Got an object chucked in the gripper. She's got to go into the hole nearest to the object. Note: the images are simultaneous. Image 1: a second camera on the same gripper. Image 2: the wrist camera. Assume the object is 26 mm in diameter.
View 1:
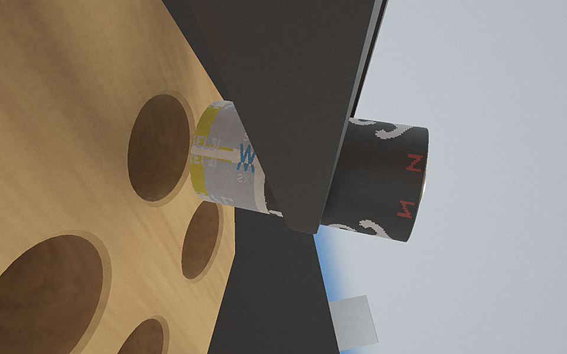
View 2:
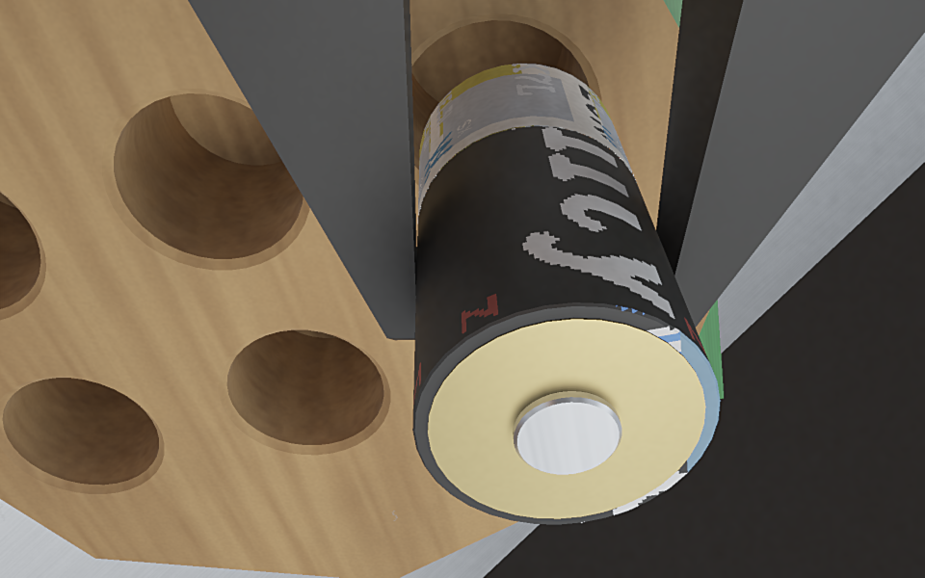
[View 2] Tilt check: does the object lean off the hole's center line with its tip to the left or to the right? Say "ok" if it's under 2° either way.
ok

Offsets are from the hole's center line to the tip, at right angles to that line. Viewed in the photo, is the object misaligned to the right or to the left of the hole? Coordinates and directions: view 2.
Right

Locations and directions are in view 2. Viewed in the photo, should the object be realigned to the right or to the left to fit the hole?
Left

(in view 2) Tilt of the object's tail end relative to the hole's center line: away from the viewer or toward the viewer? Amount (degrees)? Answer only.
0°

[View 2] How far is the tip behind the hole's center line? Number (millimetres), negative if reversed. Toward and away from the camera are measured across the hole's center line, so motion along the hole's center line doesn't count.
-0.2

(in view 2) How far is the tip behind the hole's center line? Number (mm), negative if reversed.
-0.2
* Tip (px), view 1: [214, 150]
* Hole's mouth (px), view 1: [166, 149]
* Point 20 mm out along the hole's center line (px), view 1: [237, 161]
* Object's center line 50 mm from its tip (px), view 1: [416, 185]
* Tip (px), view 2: [517, 157]
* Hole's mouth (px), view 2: [495, 120]
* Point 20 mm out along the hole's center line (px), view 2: [504, 188]
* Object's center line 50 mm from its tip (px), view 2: [566, 428]
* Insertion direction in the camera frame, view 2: [-0.02, -0.59, 0.81]
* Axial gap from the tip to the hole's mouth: 12.7 mm
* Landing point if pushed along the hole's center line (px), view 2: [510, 117]
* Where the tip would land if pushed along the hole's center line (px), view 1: [170, 143]

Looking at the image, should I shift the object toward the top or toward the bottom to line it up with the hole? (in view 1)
Shift it toward the bottom of the image.

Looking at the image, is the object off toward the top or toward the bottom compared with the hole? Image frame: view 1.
It's off toward the top of the image.
